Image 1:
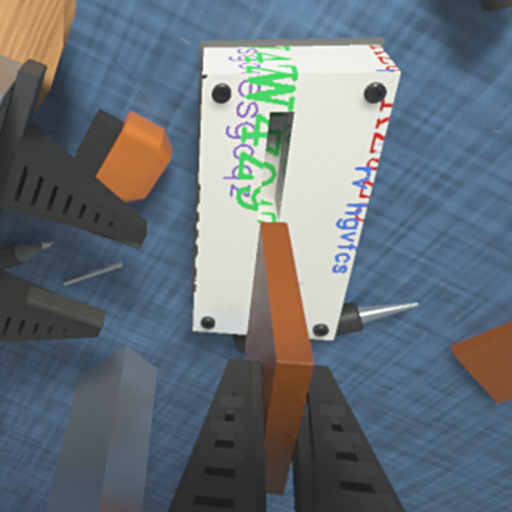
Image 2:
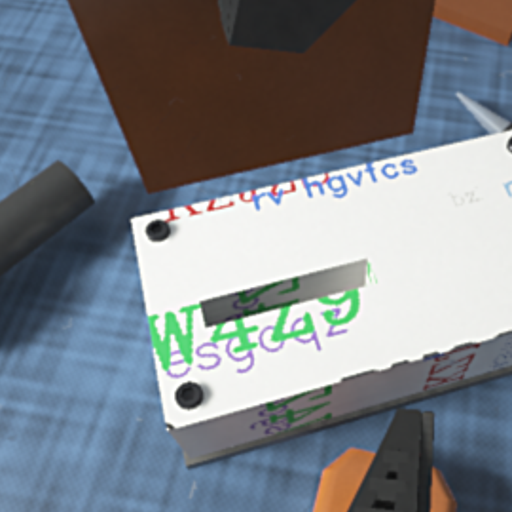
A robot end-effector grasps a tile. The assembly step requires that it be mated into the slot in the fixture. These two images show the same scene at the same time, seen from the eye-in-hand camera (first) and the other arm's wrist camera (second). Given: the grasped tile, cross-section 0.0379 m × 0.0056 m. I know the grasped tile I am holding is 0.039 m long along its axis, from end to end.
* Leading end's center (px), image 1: x=264, y=288
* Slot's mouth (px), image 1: x=274, y=171
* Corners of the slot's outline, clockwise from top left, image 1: x=269, y=111, x=294, y=111, x=278, y=223, x=256, y=223
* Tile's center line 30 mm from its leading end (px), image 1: x=276, y=394
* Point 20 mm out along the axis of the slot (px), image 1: x=280, y=206
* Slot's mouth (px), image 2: x=289, y=292
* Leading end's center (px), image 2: x=279, y=148
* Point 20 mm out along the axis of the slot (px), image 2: x=283, y=244
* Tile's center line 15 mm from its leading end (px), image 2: x=271, y=66
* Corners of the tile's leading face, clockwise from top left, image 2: x=142, y=163, x=400, y=106, x=413, y=134, x=148, y=195
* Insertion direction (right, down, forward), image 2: [0.00, 0.49, 0.87]
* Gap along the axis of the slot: 55.8 mm
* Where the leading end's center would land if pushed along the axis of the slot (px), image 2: x=297, y=319
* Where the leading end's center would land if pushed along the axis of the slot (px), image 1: x=251, y=171
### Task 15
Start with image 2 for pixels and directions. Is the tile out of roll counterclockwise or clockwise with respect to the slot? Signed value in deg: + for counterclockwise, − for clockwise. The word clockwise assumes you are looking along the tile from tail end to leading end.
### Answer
0.0
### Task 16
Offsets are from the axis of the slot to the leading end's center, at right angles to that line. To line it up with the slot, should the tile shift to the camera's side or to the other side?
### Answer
the other side
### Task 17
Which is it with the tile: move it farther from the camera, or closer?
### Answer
Move it farther from the camera, 6.8 mm.
